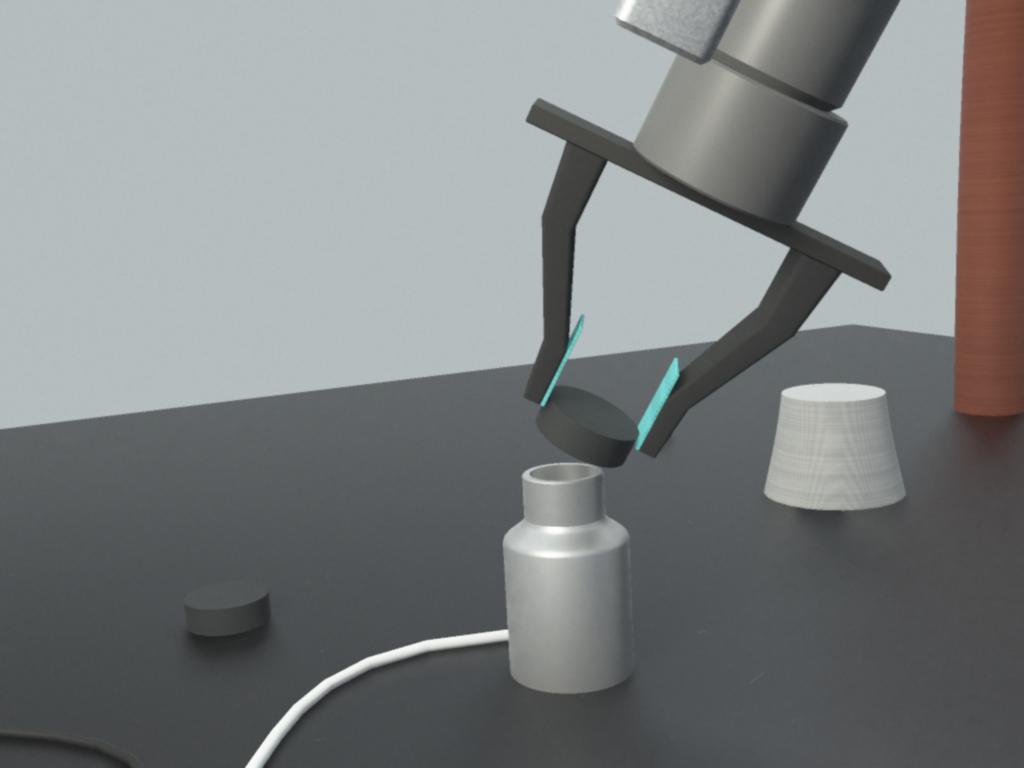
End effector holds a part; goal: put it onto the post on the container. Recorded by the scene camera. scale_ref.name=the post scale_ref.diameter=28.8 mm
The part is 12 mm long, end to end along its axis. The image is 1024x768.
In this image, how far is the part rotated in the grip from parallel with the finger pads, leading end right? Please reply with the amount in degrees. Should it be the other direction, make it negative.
0

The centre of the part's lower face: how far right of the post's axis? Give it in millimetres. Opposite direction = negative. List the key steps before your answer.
Leading end at x=580, y=439, post at x=562, y=472
Gap along the axis ≈ 11.3 mm
Pushed straight on, it lands at x=581, y=471
Its miss has a component of 18.7 px right
Scale that way ≈ 2.84 px/mm
Offset = 18.7 / 2.84 = 6.6 mm
Final answer: +6.6

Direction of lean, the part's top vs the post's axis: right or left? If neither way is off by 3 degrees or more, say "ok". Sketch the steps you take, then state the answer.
Leading end at x=580, y=439
10 mm back along its center line: x=592, y=416
If it were straight, that would be at x=578, y=411
The difference has a component of 13.3 px right
At about 2.87 px/mm, that's 13.3 / 2.87 = 4.6 mm
Its top leans asin(4.6 / 10) = 27° that way, so its leading end points left
Final answer: Right

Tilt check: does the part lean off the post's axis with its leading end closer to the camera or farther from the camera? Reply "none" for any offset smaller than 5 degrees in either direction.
Farther

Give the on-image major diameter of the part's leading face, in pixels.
99 px

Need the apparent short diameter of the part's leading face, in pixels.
36 px

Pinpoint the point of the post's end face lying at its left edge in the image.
x=523, y=473

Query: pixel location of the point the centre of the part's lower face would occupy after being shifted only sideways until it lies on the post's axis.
x=561, y=441
